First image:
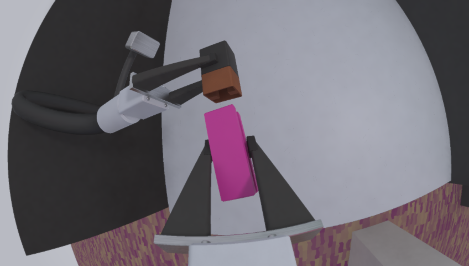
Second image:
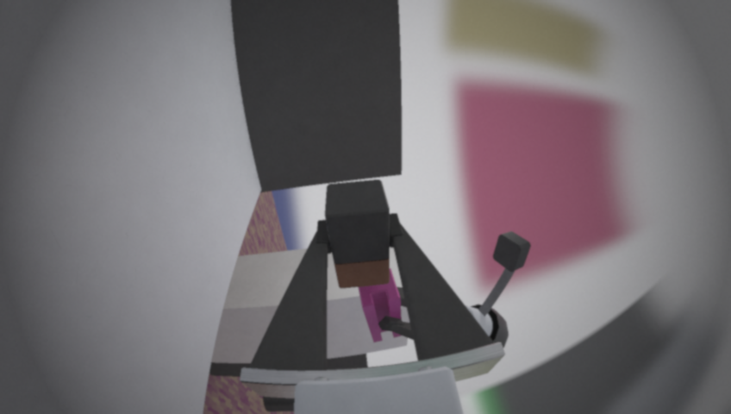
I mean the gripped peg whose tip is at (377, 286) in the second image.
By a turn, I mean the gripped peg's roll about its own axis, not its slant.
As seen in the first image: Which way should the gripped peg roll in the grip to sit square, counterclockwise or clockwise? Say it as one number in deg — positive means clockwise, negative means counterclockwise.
15

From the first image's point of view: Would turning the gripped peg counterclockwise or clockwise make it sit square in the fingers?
clockwise

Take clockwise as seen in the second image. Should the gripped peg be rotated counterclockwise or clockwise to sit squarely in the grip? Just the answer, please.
counterclockwise

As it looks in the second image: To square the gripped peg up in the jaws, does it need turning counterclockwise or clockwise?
counterclockwise
